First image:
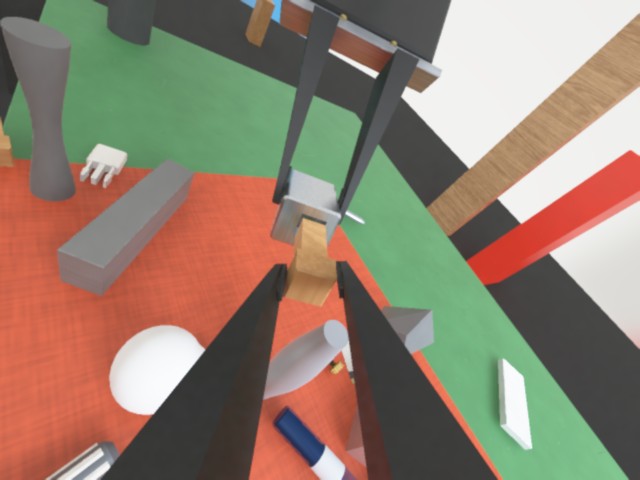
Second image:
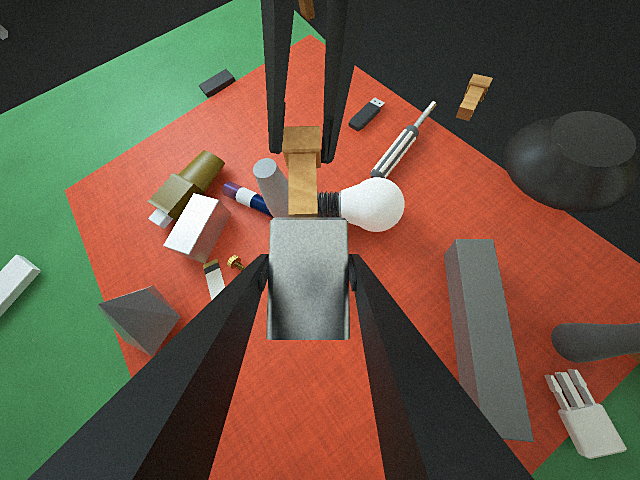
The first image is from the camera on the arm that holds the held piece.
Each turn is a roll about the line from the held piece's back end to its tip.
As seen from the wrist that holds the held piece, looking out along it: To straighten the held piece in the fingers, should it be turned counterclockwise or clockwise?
counterclockwise

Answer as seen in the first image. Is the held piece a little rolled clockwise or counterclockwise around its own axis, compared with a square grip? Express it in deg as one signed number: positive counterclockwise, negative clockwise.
-24

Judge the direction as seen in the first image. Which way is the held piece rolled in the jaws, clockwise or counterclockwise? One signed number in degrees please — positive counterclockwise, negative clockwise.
-24

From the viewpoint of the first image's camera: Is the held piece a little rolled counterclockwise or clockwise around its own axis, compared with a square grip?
clockwise
